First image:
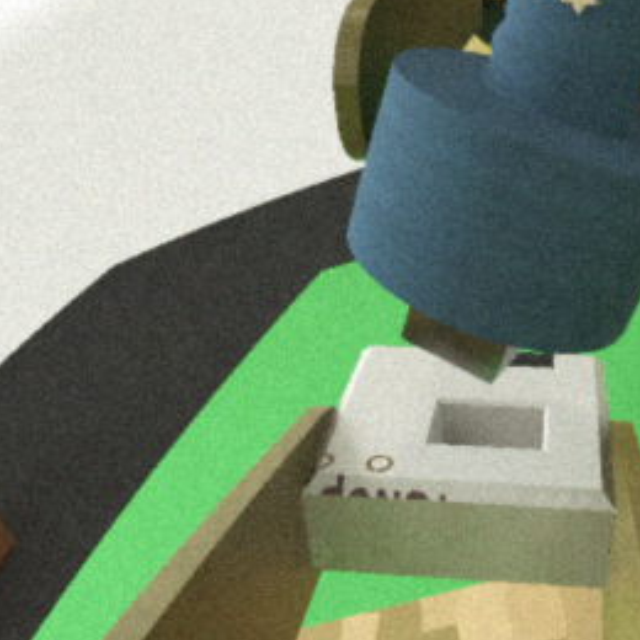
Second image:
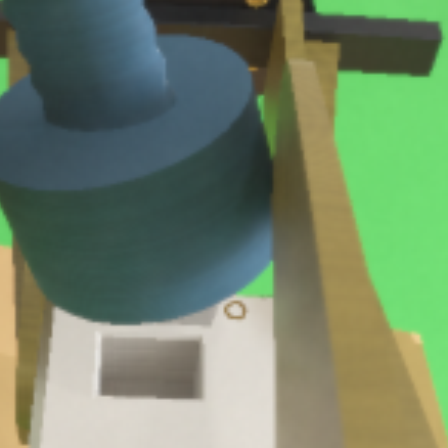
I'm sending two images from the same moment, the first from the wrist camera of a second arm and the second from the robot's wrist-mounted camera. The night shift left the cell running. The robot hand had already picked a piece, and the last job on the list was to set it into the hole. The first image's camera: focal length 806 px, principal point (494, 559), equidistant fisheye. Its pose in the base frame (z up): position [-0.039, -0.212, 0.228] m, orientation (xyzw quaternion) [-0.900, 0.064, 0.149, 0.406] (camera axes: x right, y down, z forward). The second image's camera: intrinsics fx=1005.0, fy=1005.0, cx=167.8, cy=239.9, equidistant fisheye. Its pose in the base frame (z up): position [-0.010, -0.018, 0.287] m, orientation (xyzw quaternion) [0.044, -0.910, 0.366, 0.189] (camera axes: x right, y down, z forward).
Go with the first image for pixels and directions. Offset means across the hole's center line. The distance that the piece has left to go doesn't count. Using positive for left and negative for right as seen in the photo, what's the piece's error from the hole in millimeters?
+4 mm
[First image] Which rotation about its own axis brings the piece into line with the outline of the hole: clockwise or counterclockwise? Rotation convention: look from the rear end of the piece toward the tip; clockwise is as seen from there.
Counterclockwise
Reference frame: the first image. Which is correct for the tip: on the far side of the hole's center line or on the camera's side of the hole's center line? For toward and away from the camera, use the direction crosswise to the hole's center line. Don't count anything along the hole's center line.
Camera's side
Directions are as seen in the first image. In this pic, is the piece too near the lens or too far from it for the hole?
Too near
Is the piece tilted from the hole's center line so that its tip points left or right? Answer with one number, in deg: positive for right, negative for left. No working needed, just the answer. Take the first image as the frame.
-17
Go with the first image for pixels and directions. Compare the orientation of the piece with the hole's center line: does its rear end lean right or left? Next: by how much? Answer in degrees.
Right, 17°
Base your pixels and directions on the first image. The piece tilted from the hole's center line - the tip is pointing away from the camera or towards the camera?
Away
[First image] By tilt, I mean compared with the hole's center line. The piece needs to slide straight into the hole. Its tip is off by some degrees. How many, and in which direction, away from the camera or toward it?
7 degrees, away from the camera.
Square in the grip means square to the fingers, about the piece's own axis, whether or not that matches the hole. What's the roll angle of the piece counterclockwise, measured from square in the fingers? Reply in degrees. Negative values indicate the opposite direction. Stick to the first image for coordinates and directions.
-15
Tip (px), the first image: (460, 347)
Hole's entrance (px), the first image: (489, 422)
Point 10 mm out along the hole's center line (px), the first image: (490, 362)
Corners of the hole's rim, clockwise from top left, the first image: (440, 399), (545, 405), (543, 447), (430, 441)
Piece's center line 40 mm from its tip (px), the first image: (564, 73)
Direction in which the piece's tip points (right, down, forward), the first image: [-0.31, 0.63, 0.72]
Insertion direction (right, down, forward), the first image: [-0.02, 0.75, 0.67]
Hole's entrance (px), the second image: (149, 364)
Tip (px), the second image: (178, 300)
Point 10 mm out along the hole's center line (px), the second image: (151, 325)
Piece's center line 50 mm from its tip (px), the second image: (74, 10)
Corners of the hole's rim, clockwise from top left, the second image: (100, 333), (199, 337), (200, 397), (97, 393)
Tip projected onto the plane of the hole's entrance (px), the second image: (174, 354)
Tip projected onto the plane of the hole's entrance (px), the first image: (460, 429)
